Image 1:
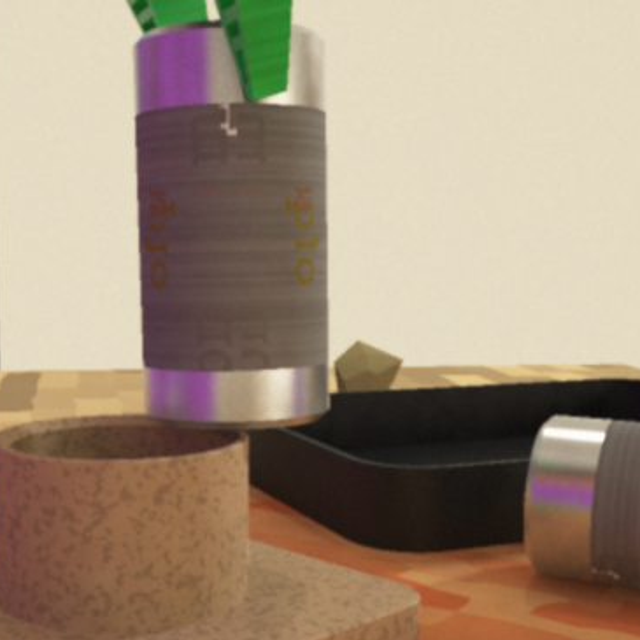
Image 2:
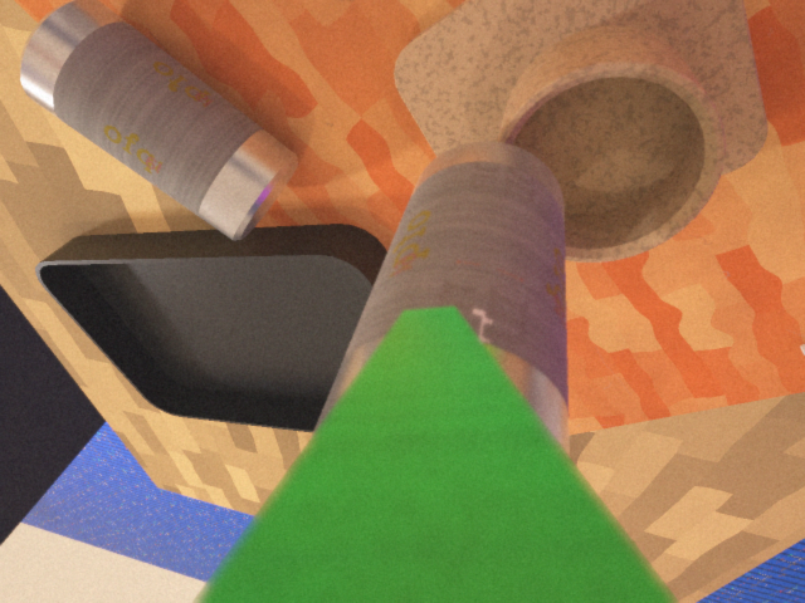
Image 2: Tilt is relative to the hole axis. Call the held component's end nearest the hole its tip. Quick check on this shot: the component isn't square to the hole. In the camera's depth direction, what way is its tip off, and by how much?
Toward the camera, 3°
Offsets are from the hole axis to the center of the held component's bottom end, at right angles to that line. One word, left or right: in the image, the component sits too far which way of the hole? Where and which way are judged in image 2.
left
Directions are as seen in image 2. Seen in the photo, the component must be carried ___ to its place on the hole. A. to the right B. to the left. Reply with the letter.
A
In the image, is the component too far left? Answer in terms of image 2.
Yes
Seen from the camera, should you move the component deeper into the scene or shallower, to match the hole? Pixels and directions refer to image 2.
Shallower
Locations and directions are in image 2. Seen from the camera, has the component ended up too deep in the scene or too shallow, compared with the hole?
Too deep
